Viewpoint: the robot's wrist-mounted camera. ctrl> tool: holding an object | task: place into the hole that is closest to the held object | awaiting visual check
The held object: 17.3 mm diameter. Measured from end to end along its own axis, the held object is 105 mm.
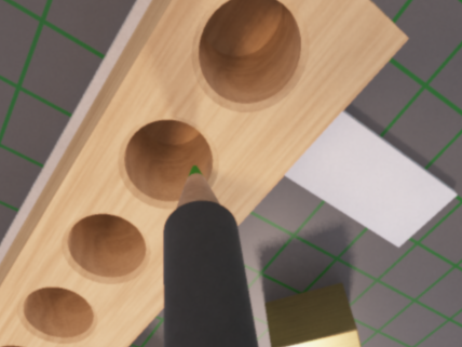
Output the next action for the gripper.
Swing the object's rear end 3° left, pivoting on its leading end. Move the object 0.007 m left. Then slide it straight in.
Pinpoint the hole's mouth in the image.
[168, 165]
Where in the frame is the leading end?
[194, 168]
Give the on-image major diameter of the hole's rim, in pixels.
89 px
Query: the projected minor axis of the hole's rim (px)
82 px
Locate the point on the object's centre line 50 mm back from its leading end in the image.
[206, 294]
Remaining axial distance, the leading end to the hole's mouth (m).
0.001 m
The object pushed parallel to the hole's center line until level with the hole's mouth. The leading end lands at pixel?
[194, 165]
